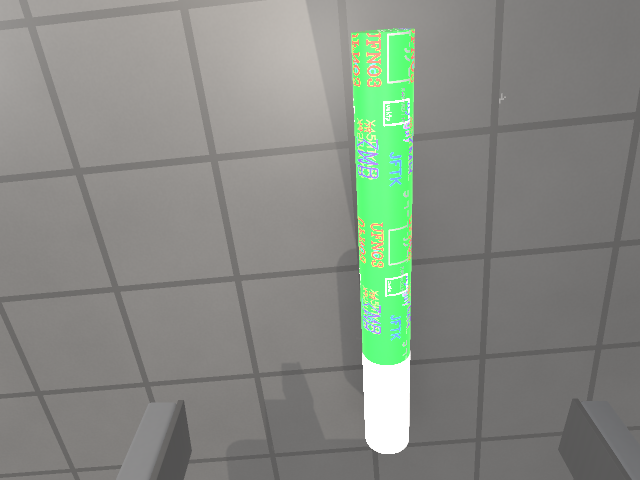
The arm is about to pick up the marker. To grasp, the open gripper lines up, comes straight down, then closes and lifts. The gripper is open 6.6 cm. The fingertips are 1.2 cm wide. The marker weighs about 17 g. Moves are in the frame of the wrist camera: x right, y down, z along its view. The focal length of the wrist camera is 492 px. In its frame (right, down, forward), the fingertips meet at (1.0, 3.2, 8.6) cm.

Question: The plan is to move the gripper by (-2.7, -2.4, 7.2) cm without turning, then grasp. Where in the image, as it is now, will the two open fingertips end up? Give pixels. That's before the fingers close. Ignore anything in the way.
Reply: (164, 266) and (369, 266)

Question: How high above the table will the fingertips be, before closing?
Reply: 0.4 cm

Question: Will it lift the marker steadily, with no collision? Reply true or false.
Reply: false

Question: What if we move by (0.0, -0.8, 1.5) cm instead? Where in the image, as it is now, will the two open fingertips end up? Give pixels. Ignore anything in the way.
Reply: (207, 360) and (528, 359)
